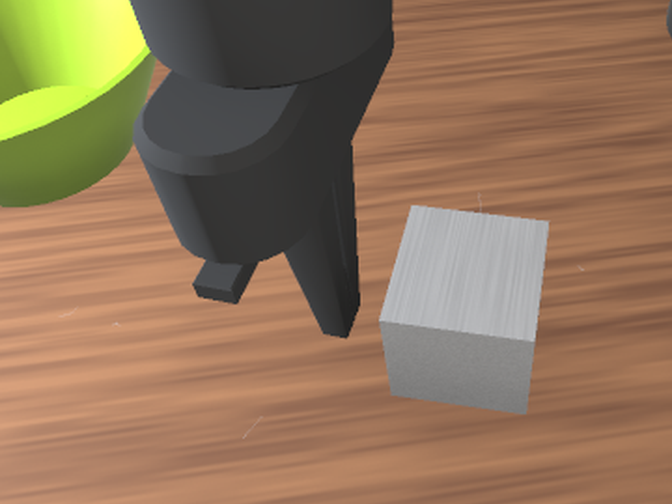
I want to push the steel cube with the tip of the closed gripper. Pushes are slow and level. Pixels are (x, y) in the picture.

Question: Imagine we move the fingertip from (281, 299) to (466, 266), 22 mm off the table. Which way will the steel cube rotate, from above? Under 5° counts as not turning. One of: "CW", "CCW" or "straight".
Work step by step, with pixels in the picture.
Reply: In the picture, it goes mostly right.
The center of mass is at (468, 309).
The push's line passes above the center of mass.
Pushing right, above the center of mass, turns it clockwise.
Answer: CW
